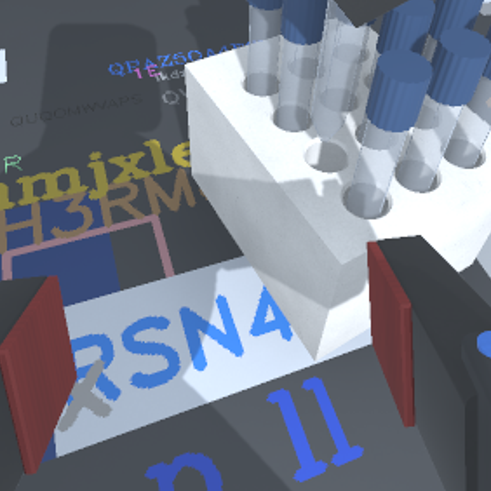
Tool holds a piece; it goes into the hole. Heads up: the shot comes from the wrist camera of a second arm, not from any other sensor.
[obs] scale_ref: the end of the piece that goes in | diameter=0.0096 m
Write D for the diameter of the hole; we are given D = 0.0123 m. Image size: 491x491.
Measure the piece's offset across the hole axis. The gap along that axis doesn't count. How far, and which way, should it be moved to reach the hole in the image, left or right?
1.6 mm right

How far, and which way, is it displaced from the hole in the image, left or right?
1.6 mm left

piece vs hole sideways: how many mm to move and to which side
1.6 mm, right
